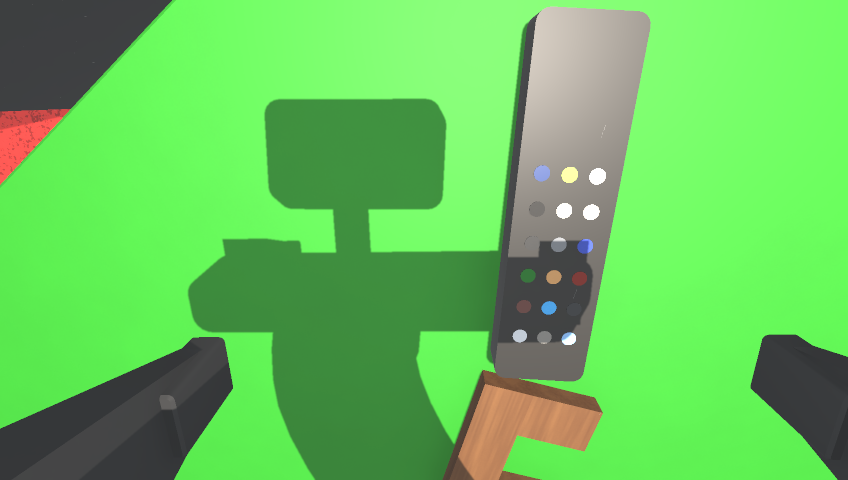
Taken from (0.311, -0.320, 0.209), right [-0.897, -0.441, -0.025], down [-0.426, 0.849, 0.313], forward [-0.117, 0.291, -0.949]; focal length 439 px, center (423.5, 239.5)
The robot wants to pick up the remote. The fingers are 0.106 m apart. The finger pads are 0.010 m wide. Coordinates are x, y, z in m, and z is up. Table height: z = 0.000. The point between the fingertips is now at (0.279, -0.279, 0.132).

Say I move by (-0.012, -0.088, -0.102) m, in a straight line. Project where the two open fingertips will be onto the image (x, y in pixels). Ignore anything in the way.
(456, 36) and (748, 29)

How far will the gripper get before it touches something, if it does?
All the way
